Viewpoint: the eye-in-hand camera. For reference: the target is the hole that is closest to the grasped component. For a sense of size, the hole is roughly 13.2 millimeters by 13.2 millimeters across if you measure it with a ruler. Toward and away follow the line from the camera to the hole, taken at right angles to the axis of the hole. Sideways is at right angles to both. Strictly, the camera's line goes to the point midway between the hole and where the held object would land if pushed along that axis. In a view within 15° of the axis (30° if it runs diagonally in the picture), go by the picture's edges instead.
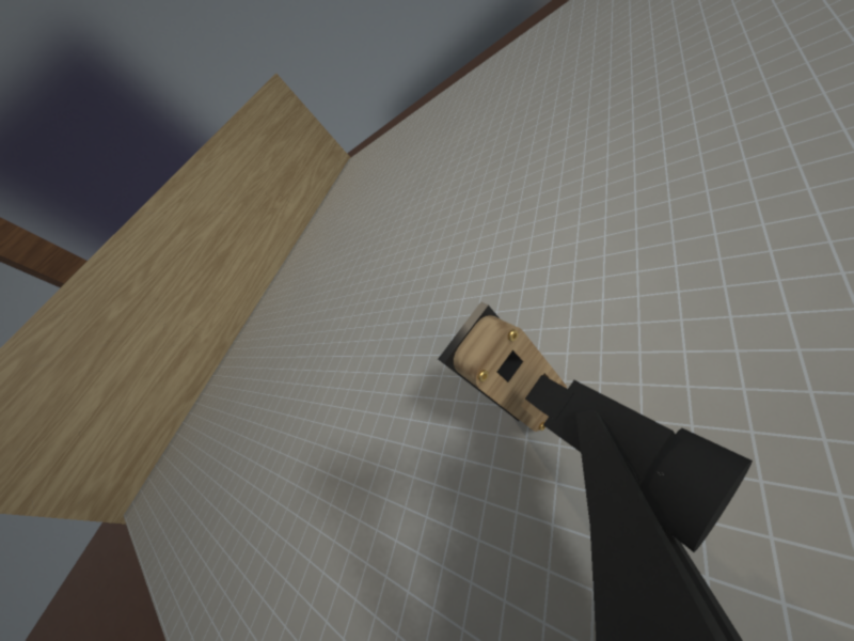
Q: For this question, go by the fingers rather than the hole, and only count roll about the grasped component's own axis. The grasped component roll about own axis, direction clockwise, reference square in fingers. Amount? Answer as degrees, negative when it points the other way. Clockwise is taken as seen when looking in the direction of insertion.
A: 0
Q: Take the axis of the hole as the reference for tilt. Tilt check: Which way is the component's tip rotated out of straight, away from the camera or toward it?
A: The tip is rotated 5° away from the camera.
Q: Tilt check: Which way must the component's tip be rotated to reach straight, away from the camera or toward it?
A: The tip must be rotated 5° toward the camera.
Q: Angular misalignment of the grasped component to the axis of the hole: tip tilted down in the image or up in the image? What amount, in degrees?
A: 0°
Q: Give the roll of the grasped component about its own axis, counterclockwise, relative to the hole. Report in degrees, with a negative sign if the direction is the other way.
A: 2
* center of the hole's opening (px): (510, 366)
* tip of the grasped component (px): (539, 392)
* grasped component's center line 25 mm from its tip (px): (592, 425)
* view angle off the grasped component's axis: 57°
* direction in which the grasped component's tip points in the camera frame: [-0.47, -0.29, 0.83]
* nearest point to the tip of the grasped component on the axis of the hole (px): (543, 386)
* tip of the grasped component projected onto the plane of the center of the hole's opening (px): (506, 371)
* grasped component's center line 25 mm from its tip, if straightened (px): (594, 426)
